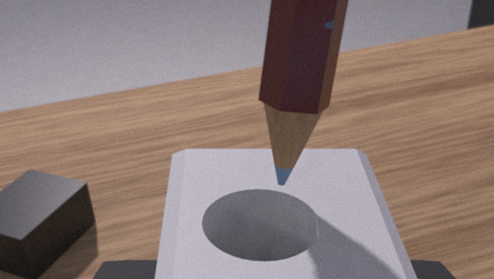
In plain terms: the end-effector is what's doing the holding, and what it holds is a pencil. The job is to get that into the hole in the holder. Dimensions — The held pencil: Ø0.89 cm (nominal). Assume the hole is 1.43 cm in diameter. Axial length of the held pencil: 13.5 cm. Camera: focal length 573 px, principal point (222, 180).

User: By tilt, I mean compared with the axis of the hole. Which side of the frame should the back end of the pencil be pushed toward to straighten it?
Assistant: Left

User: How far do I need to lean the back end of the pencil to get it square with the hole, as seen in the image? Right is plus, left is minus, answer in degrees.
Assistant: -4.7°

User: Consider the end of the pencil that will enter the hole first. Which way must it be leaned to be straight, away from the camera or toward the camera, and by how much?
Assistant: Away from the camera, 9.3°

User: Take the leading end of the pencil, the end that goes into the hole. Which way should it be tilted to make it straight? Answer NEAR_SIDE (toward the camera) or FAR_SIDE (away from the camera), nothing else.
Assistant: FAR_SIDE

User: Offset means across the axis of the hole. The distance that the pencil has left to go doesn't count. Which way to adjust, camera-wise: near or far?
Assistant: Near.

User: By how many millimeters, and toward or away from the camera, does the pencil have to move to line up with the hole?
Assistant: 7 mm toward the camera.

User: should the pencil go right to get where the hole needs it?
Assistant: no

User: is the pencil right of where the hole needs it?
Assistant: yes
